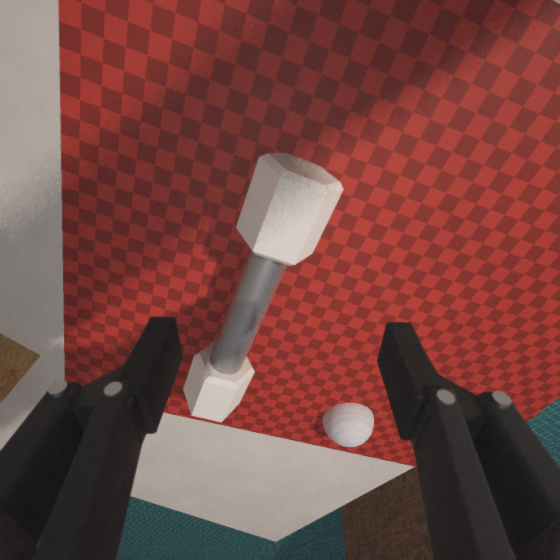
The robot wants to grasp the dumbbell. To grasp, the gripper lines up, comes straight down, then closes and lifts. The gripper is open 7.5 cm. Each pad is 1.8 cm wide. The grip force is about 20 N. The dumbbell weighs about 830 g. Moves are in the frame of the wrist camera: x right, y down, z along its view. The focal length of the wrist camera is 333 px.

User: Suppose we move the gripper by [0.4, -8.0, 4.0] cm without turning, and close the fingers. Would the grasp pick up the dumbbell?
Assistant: No.

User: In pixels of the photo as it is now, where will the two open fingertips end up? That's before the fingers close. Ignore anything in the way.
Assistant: [213, 161] and [365, 164]

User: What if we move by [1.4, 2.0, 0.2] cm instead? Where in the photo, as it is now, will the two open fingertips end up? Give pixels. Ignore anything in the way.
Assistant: [218, 388] and [416, 393]

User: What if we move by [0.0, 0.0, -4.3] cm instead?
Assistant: [126, 368] and [435, 376]

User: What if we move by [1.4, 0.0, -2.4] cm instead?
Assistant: [203, 351] and [452, 357]

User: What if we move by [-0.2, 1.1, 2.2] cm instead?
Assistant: [189, 354] and [360, 358]
